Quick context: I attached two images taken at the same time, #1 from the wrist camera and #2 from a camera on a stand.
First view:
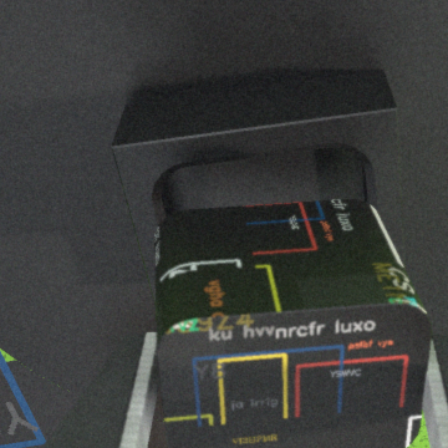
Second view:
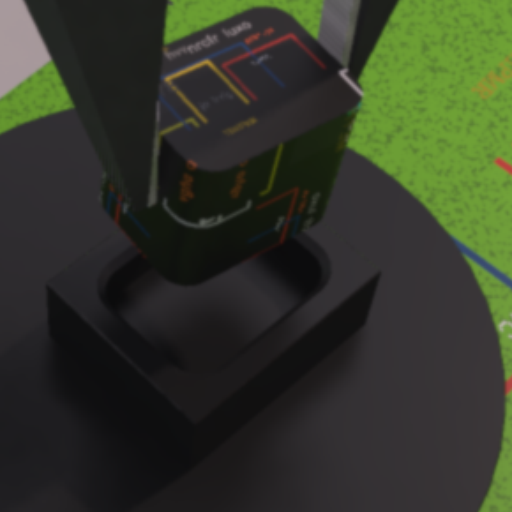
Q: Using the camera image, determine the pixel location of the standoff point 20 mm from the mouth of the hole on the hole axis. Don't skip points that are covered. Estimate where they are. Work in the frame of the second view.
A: [221, 228]
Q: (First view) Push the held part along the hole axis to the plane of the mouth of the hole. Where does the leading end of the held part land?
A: [268, 218]
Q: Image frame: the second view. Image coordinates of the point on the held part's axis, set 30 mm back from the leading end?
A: [234, 110]
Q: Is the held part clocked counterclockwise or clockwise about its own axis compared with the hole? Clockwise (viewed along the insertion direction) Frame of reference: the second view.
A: Clockwise
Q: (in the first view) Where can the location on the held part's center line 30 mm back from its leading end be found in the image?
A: [290, 366]
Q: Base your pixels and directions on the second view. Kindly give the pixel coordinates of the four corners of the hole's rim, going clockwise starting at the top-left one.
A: [91, 284], [232, 179], [336, 268], [196, 381]
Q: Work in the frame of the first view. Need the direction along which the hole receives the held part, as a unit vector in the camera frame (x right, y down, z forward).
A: [-0.03, -0.60, 0.80]
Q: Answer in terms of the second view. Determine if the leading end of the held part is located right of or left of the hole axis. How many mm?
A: Left, 2.5 mm
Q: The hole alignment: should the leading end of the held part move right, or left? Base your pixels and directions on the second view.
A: Right
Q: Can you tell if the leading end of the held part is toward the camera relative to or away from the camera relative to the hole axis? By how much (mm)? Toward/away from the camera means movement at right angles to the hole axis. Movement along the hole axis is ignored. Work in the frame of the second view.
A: Away, 2.5 mm
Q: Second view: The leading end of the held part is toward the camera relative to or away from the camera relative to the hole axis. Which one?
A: Away
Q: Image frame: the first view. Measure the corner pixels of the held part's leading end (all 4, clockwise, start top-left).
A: [150, 211], [382, 196], [372, 336], [166, 354]
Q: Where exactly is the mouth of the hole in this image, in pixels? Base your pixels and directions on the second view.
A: [214, 276]
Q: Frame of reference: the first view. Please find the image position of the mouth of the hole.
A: [269, 231]
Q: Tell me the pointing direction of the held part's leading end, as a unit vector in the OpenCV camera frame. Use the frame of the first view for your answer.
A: [-0.14, -0.58, 0.80]
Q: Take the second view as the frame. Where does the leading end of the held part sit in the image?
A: [213, 203]
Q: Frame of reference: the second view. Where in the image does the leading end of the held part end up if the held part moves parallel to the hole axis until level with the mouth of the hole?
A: [205, 266]
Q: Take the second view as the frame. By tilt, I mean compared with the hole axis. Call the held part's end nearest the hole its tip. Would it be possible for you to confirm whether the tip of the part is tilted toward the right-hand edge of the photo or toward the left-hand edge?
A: It is tilted toward the left-hand edge.
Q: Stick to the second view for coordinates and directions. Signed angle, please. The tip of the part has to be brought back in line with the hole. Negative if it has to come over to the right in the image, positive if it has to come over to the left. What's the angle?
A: -4°
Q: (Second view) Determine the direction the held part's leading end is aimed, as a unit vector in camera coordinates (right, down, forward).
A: [-0.11, 0.57, 0.82]
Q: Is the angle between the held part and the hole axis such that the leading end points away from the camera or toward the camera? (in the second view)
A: Toward
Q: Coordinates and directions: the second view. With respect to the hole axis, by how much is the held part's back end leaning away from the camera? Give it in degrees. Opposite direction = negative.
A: 5
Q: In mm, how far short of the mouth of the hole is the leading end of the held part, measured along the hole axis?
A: 26.1 mm
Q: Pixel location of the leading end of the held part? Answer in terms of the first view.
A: [270, 278]
